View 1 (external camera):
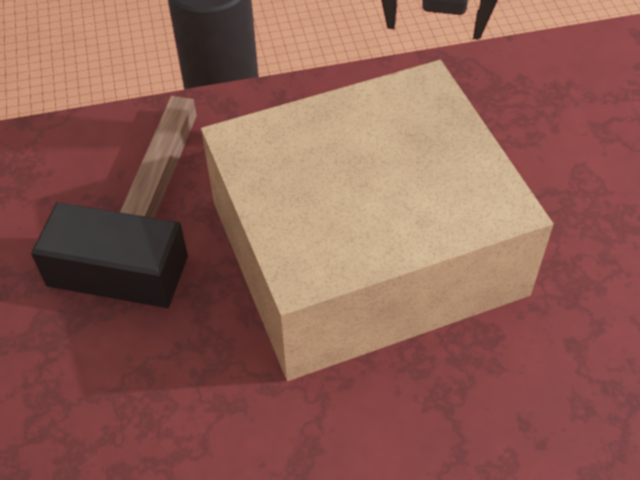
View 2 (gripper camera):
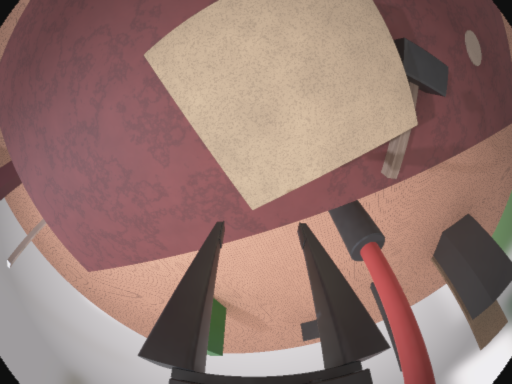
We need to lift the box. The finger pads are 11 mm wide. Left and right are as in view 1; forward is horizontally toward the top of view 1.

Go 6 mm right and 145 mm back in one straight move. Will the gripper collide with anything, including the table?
No
